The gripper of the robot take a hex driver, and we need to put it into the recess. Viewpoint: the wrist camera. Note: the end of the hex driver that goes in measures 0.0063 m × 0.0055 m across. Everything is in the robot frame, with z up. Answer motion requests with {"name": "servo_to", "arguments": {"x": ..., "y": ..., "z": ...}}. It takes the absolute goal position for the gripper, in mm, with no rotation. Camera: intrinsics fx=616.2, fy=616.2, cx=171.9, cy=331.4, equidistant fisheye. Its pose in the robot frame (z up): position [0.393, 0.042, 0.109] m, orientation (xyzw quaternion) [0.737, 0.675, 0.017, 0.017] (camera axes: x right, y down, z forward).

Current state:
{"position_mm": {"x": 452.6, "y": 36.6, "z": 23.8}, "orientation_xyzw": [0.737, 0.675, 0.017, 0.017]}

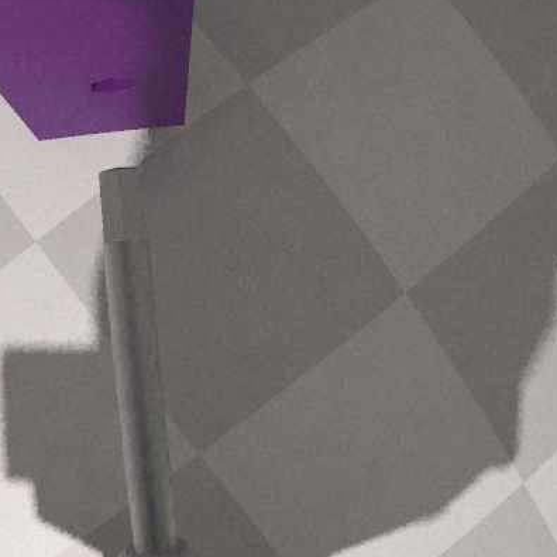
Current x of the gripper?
452.6
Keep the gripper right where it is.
{"name": "servo_to", "arguments": {"x": 452.6, "y": 36.6, "z": 23.8}}
